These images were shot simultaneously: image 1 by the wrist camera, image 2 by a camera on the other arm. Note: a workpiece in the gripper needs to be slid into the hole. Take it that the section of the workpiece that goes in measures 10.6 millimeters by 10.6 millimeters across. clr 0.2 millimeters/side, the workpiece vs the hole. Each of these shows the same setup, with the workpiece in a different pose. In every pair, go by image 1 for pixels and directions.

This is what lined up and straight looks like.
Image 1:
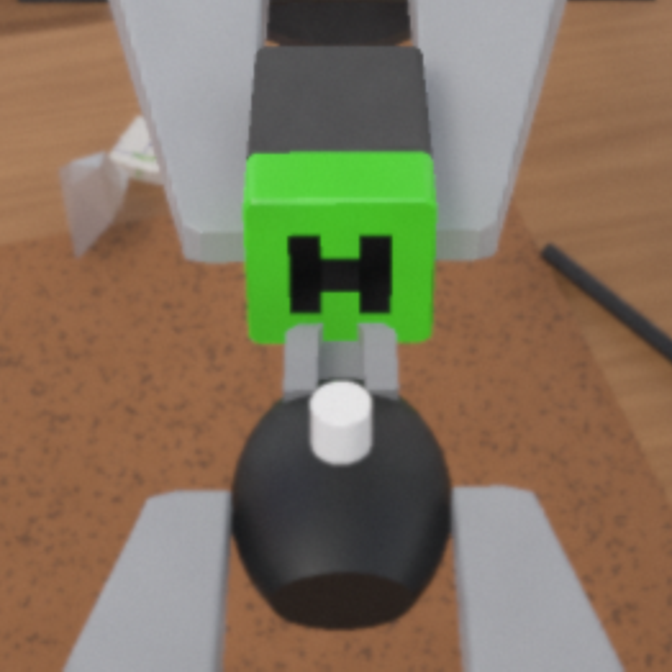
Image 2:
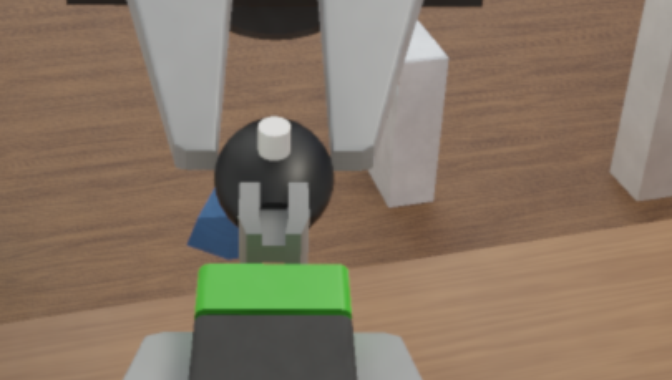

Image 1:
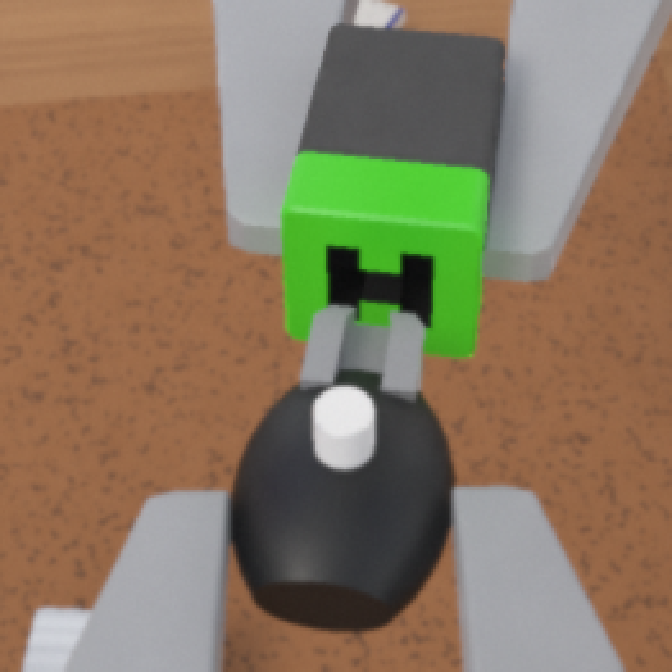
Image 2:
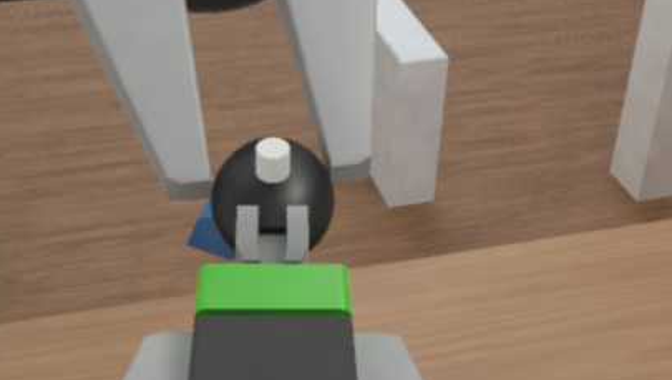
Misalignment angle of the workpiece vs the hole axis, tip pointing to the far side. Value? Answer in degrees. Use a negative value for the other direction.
0
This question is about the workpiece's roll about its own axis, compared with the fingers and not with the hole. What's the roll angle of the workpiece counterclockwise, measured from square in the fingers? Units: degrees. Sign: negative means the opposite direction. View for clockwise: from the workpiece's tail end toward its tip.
+1
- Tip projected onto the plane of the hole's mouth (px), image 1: (381, 288)

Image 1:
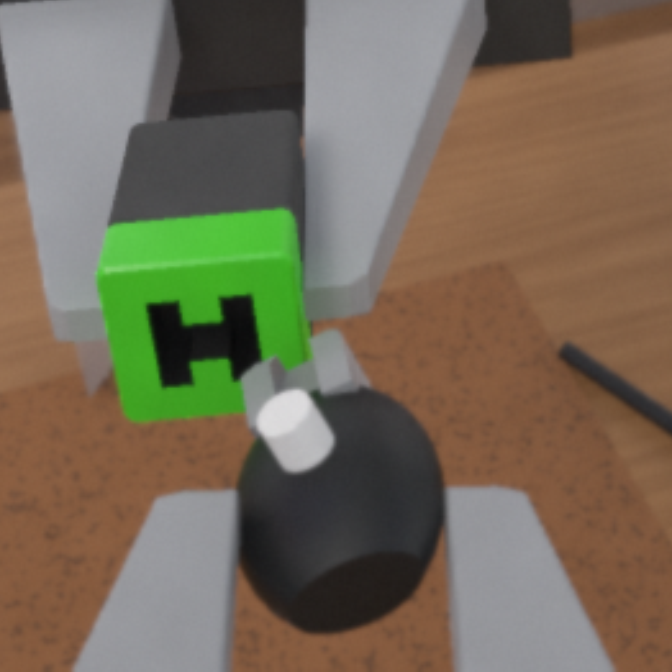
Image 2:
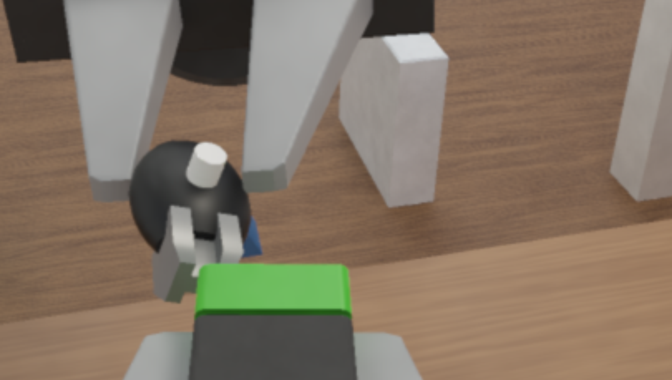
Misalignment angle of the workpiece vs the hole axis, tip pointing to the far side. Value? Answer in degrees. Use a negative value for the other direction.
+2
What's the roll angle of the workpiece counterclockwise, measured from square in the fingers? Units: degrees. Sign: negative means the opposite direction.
+24
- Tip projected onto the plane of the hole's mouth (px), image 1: (310, 337)

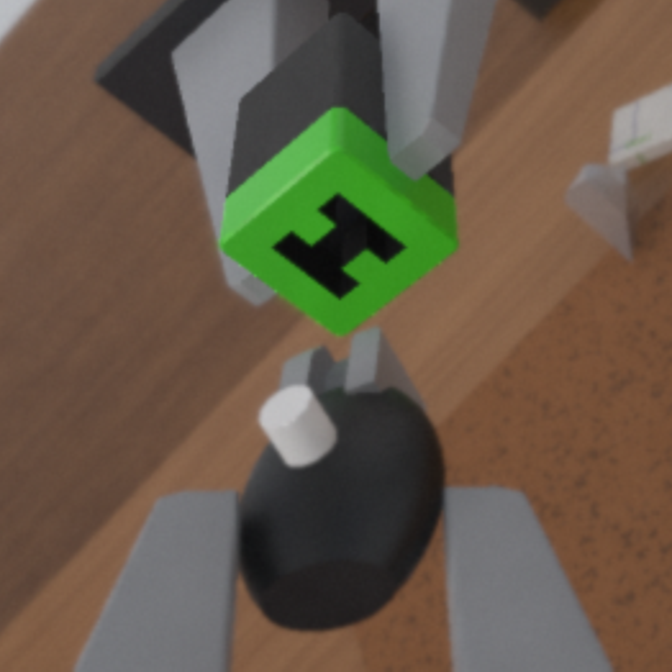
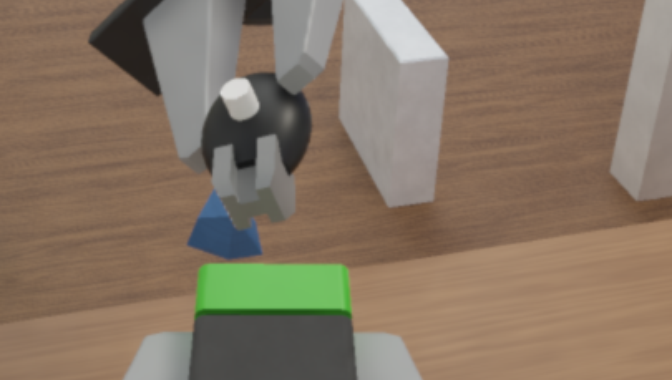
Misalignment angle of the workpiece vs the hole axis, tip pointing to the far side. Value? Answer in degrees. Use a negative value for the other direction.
+4
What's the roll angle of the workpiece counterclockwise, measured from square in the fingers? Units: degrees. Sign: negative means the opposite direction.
+27
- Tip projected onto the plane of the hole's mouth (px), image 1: (360, 232)

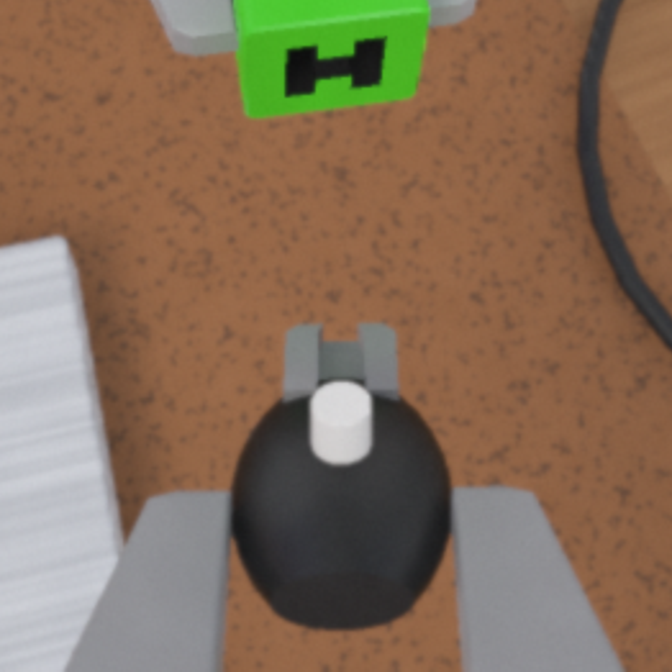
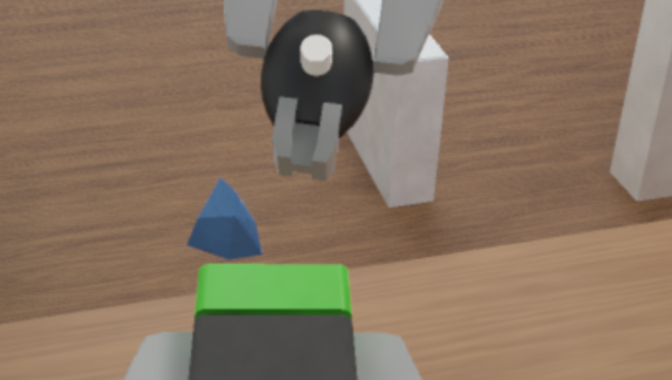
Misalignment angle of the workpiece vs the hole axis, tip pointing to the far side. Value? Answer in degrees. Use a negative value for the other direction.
+29
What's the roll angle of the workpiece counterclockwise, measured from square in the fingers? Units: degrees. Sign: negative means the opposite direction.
0
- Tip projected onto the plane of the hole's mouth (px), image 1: (292, 74)
